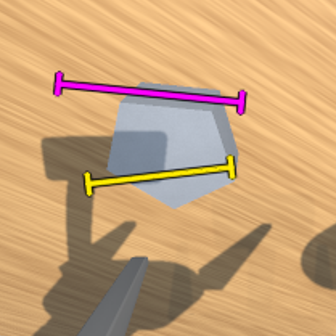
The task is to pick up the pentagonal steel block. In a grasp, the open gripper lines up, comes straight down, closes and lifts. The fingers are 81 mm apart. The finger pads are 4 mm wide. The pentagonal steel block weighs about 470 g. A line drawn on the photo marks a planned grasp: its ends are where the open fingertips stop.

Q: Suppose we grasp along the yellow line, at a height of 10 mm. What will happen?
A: A finger hits the pentagonal steel block on the way in.
